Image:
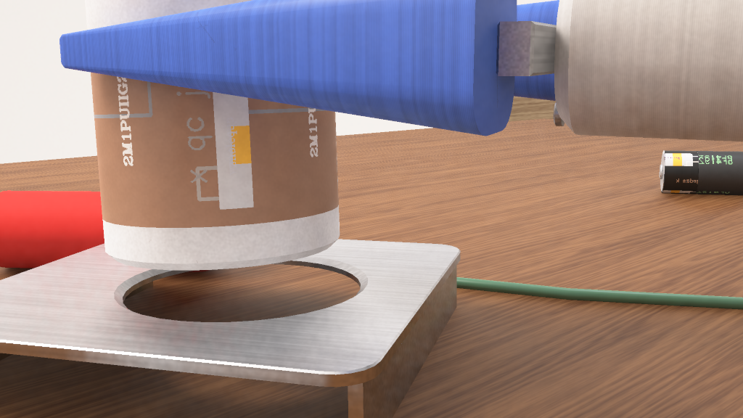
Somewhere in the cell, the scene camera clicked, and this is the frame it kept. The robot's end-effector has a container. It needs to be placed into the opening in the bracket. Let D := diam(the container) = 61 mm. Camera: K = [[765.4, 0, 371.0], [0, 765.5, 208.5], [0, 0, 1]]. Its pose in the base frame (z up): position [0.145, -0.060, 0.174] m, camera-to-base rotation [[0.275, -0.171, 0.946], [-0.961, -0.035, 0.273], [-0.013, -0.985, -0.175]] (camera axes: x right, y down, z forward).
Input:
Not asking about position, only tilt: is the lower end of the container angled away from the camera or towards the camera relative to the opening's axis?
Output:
towards

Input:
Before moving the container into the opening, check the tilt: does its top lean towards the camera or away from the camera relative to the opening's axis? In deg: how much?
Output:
away, 2 degrees

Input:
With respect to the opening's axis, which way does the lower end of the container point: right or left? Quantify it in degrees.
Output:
right, 1 degree

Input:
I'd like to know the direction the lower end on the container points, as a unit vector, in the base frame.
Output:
[-0.03, -0.03, -1.00]

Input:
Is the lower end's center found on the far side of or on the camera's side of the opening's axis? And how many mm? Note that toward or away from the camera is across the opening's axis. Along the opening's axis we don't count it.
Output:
far side, 3.0 mm

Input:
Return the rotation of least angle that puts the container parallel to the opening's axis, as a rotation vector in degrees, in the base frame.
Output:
[2, -2, 0]

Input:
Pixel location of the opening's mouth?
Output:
(244, 282)

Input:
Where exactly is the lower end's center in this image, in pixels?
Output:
(226, 246)

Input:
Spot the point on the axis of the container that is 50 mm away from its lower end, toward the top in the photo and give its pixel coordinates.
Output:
(214, 56)

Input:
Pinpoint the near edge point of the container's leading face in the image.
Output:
(225, 268)

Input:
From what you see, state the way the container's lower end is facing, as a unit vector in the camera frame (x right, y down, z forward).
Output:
[0.03, 0.99, 0.14]

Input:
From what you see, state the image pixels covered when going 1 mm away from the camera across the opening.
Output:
1.0

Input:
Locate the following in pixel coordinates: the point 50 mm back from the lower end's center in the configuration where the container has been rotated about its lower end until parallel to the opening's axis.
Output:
(216, 56)

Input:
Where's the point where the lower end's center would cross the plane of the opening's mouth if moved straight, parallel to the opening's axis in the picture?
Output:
(227, 280)

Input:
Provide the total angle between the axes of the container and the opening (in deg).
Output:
2 degrees
